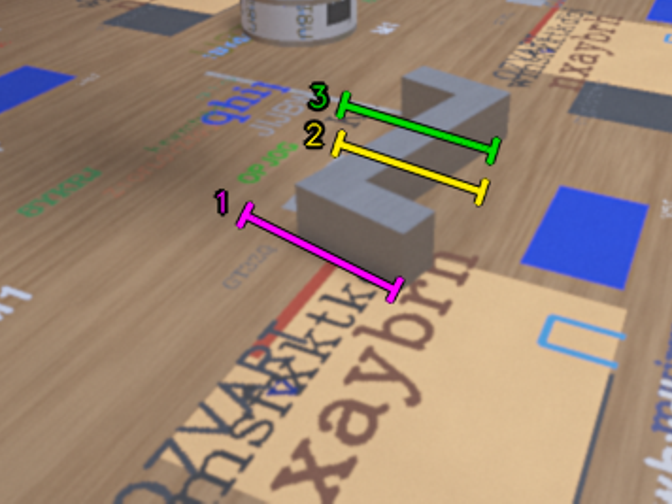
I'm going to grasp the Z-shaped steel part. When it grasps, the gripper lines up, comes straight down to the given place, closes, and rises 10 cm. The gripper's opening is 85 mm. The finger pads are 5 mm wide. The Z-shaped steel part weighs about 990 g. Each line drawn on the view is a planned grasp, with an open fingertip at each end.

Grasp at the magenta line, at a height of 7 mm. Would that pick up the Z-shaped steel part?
No
